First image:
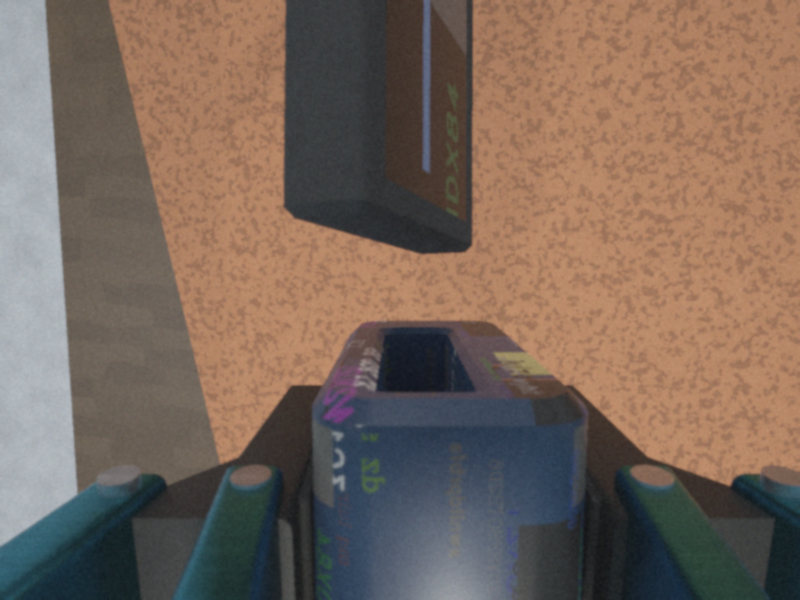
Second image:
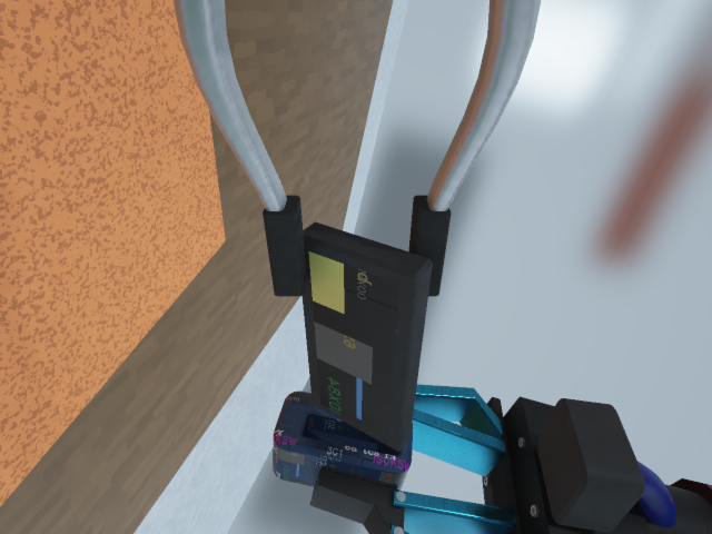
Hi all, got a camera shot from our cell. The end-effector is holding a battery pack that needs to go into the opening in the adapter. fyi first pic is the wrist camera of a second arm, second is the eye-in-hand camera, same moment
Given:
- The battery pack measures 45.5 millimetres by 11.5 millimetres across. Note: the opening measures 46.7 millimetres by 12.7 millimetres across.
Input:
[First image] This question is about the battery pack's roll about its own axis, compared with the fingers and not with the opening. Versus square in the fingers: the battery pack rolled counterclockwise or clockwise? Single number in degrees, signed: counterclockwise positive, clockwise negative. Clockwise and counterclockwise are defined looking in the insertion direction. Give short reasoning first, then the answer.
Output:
Across its tip, its midline runs from x=371, y=240 to x=424, y=237
Square in the fingers, that would run from x=368, y=238 to x=426, y=239
So it's rolled about 32° clockwise
Answer: -32
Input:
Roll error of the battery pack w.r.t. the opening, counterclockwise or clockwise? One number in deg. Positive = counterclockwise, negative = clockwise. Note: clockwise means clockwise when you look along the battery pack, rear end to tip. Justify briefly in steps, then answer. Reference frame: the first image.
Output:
Across its tip, its midline runs from x=371, y=240 to x=424, y=237
Matched to the opening, that would run from x=368, y=238 to x=426, y=239
So it's rolled about 23° clockwise
Answer: -23
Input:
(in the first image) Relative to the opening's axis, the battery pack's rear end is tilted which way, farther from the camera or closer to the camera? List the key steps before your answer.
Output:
If it were straight, the battery pack would be seen about 90° from end-on
It's seen about 98° from end-on
Its rear end leans 98 - 90 = 8° farther from the camera, so its tip points closer to the camera
Answer: Farther
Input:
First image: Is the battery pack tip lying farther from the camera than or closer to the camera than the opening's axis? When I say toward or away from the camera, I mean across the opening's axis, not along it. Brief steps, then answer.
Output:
The first image: tip at x=397, y=238, opening at x=420, y=350
The second image: tip at x=359, y=418, opening at x=352, y=433
Let g be the gap along the axis, d the offset away from the first image's camera, and s the offset to the right in the first image
s ≈ -3.5 mm
In the first image it looks 17.1 mm out along the axis: 0.98 g + 0.2 d = 17.1
In the second image it looks 1.7 mm across the axis (right is positive): -1.0 d - 0.03 s = 1.7
Solving: g = 17.8 mm, d = -1.6 mm
Answer: Closer
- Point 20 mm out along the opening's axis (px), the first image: x=420, y=224
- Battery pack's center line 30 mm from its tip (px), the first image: x=398, y=45
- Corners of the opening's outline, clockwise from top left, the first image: x=384, y=328, x=447, y=328, x=481, y=389, x=373, y=389
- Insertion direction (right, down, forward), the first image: [0.00, 0.99, 0.10]
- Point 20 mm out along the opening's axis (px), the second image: x=358, y=408
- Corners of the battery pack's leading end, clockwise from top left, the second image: x=326, y=390, x=407, y=433, x=398, y=450, x=314, y=404
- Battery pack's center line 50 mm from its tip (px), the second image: x=360, y=338
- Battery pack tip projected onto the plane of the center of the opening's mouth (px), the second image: x=354, y=440
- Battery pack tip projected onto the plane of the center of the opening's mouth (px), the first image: x=397, y=352
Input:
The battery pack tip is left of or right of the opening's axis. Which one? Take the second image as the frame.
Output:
Right
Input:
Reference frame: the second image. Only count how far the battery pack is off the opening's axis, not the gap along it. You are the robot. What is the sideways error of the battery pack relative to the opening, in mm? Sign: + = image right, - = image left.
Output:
+1.7 mm
